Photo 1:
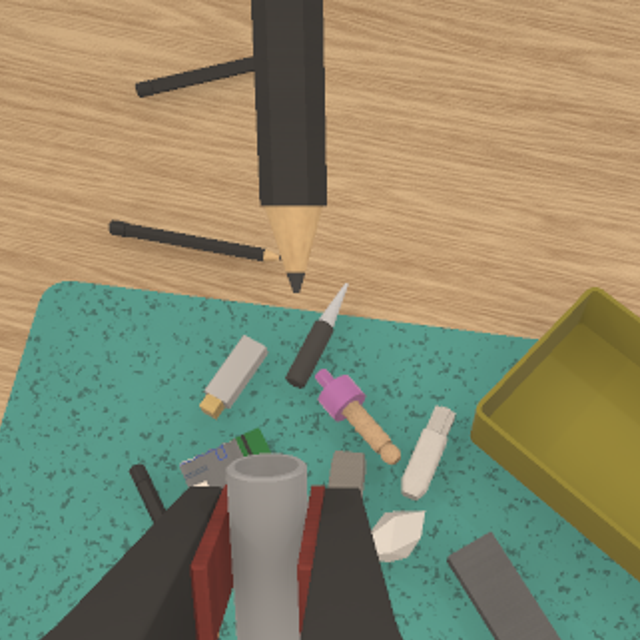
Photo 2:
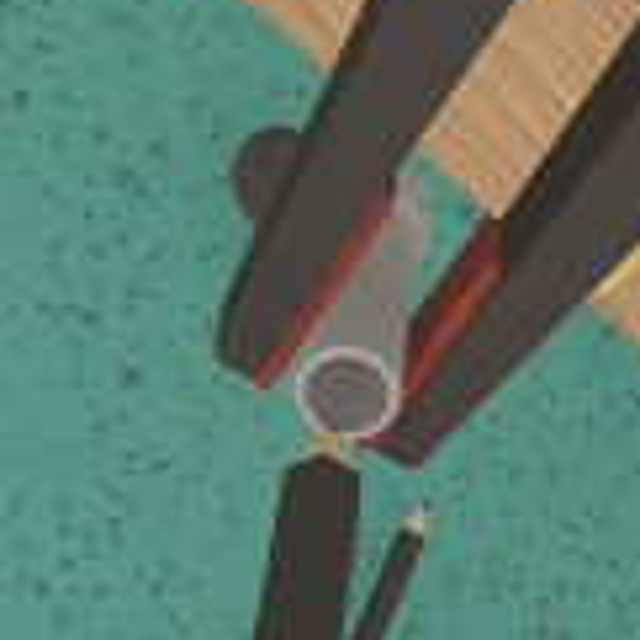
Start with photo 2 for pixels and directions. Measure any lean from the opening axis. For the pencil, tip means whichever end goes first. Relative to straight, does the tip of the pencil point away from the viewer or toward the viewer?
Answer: toward

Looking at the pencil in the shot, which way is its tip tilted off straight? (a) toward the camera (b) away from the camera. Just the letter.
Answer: a

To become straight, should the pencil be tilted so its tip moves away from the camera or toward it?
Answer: It should be tilted so its tip moves away from the camera.

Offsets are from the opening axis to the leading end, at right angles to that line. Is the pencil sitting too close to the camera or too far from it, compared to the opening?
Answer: Too close

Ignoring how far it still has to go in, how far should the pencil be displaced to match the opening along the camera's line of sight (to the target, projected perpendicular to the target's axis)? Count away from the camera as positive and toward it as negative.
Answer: +14.1 mm

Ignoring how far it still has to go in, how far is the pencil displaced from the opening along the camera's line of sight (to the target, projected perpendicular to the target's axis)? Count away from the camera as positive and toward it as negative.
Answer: -14.1 mm
